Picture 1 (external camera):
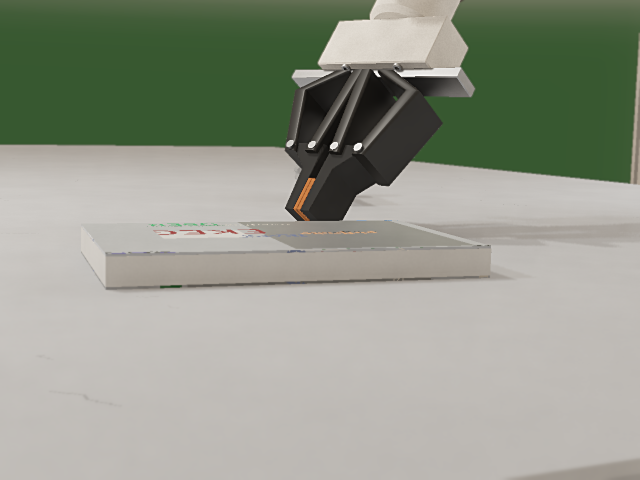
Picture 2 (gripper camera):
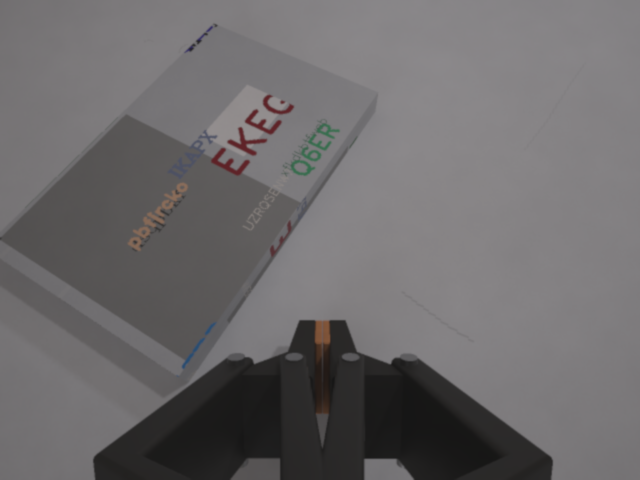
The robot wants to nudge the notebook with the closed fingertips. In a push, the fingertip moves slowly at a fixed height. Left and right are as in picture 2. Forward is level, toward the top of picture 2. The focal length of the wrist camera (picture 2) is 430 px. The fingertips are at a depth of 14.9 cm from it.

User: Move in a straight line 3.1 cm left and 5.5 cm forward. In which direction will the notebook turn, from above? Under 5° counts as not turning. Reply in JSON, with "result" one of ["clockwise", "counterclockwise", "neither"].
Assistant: {"result": "neither"}
